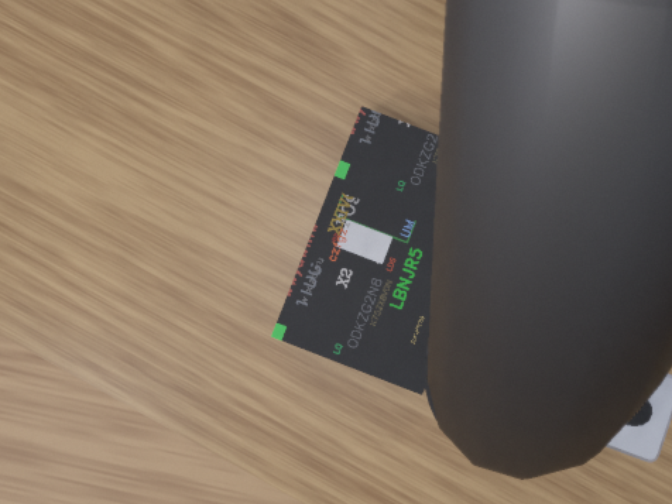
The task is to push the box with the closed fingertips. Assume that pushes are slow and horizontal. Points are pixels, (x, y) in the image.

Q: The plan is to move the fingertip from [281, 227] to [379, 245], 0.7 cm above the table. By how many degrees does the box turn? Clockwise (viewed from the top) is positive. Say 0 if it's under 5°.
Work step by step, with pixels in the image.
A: In the image, it goes mostly right.
The center of mass is at [393, 248].
The push's line passes through the center of mass.
Pushing right, through the center of mass, slides it with almost no turn.
Answer: 0
